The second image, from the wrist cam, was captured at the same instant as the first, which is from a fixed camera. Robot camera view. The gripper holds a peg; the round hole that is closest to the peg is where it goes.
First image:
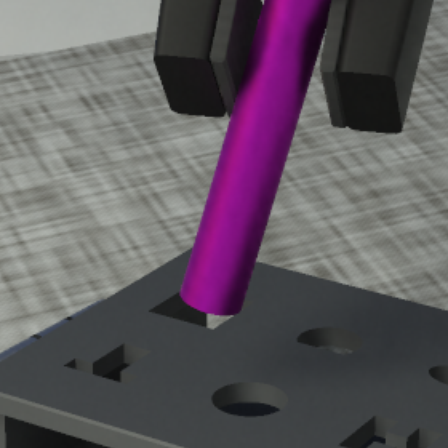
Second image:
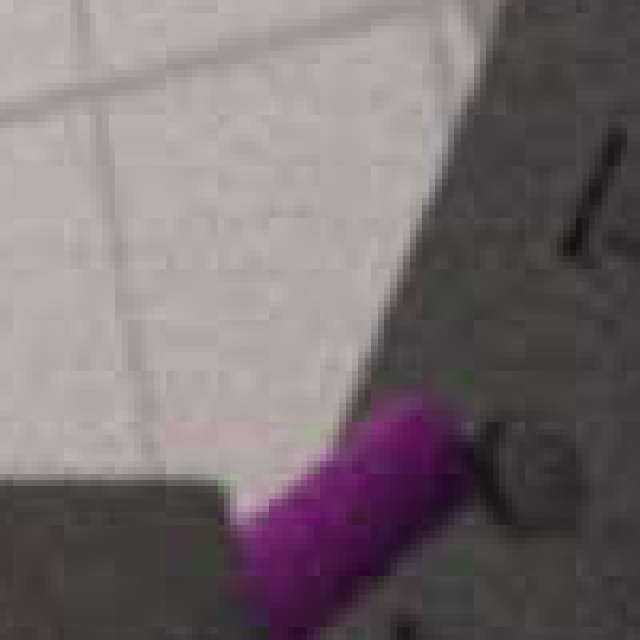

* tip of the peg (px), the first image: (210, 300)
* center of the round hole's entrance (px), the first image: (249, 399)
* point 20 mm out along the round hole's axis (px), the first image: (252, 275)
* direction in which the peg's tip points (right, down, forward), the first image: [-0.29, 0.89, 0.34]
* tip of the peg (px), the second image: (427, 456)
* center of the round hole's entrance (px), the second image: (529, 480)
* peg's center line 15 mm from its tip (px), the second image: (303, 560)
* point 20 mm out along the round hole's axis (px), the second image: (373, 550)
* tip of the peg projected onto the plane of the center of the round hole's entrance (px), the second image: (543, 409)
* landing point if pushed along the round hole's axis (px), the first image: (209, 392)
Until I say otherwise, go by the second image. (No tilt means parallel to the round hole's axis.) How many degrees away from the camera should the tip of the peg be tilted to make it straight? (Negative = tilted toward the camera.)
6°
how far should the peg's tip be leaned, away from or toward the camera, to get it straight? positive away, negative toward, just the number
+6°
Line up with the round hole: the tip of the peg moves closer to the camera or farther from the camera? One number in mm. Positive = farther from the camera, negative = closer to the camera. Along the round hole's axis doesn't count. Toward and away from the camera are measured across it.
4.2
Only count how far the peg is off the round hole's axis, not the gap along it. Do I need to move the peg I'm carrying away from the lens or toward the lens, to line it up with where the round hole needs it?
I need to move it away from the lens.
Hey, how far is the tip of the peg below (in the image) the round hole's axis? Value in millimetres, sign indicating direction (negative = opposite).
-4.7
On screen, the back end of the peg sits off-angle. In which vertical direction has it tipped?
Down
